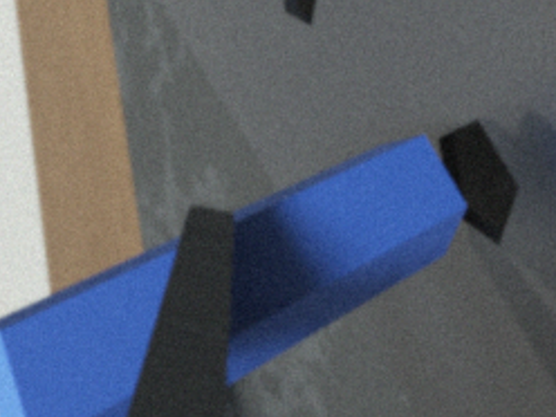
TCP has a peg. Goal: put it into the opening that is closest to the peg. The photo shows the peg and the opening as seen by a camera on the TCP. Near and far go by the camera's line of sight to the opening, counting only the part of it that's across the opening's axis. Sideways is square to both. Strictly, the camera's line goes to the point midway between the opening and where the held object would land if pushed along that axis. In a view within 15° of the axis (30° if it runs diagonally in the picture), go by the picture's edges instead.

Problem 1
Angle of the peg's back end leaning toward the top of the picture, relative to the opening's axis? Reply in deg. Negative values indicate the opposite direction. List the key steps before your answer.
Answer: Leading end at x=420, y=190
50 mm back along its center line: x=89, y=362
If it were straight, that would be at x=72, y=303
The difference has a component of 61.6 px toward the bottom of the picture
At about 9.77 px/mm, that's 61.6 / 9.77 = 6.3 mm
Its back end leans asin(6.3 / 50) = 7° that way, so its leading end points toward the top of the picture
Final answer: -7

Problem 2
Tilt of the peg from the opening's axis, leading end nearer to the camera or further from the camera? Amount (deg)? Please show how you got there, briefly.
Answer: If it were straight, the peg would be seen about 57° from end-on
It's seen about 55° from end-on
Its back end leans 57 - 55 = 2° nearer to the camera, so its leading end points further from the camera
Final answer: Further, 2°

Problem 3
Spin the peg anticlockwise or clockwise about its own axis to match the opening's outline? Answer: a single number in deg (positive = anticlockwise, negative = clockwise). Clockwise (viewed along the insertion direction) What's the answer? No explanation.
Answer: 8
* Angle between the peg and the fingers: 53°
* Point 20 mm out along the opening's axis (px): x=367, y=215
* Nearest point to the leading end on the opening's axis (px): x=419, y=198
